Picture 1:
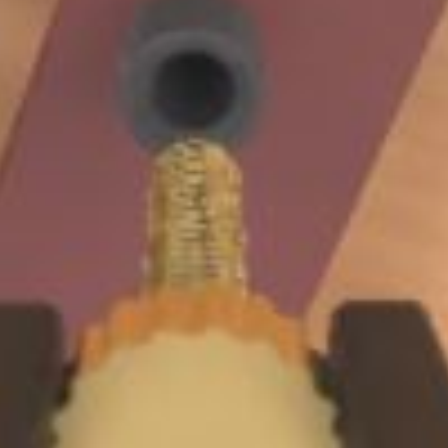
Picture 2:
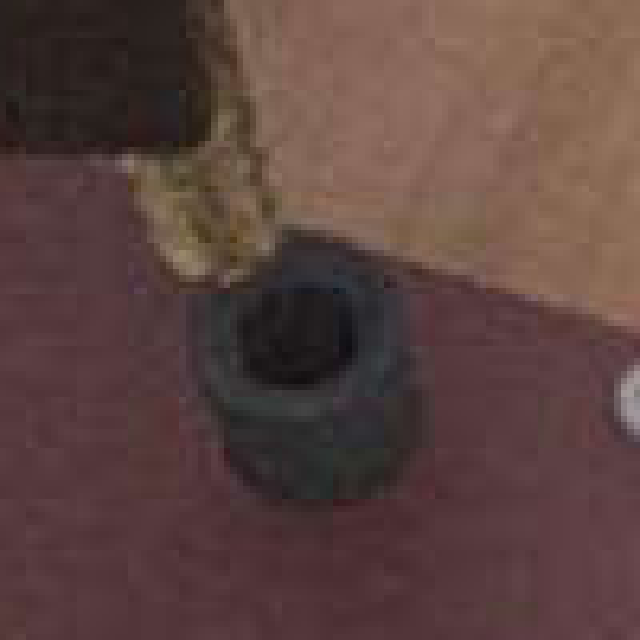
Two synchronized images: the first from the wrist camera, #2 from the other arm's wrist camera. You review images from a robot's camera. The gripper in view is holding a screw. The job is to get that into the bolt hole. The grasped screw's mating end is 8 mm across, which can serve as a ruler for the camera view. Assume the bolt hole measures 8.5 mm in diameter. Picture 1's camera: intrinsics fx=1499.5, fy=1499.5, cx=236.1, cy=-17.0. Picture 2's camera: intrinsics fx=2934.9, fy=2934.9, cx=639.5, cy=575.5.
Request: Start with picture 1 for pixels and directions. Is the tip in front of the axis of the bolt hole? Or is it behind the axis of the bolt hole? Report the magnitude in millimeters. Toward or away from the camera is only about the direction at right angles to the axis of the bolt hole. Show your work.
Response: Picture 1: tip at [195, 178], bolt hole at [192, 98]
Picture 2: tip at [220, 230], bolt hole at [294, 321]
Let g be the gap along the axis, d the offset away from picture 1's camera, and s the offset to the right in picture 1
s ≈ 0.3 mm
In picture 1 it looks 7.2 mm out along the axis: 0.41 g + 0.91 d = 7.2
In picture 2 it looks 6.6 mm out along the axis: 0.55 g + 0.24 d - 0.8 s = 6.6
Solving: g = 11.2 mm, d = 2.9 mm
Final answer: Behind, 2.9 mm
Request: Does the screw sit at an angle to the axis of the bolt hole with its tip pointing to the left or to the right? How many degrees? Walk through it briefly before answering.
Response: Tip at [195, 178]
30 mm back along its center line: [195, 371]
If it were straight, that would be at [195, 371]
The difference has a component of 0.0 px to the right
At about 14.08 px/mm, that's 0.0 / 14.08 = 0.0 mm
Its rear end leans asin(0.0 / 30) = 0° that way
Final answer: 0°
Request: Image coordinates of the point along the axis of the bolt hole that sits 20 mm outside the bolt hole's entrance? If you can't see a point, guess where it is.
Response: [192, 195]
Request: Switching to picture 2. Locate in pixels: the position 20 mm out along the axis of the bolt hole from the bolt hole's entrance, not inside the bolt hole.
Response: [244, 140]
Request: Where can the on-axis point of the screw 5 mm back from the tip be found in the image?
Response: [206, 183]
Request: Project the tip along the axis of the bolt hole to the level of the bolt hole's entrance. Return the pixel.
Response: [249, 325]
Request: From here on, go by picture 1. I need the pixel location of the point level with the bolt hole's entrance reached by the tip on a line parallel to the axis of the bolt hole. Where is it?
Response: [195, 126]
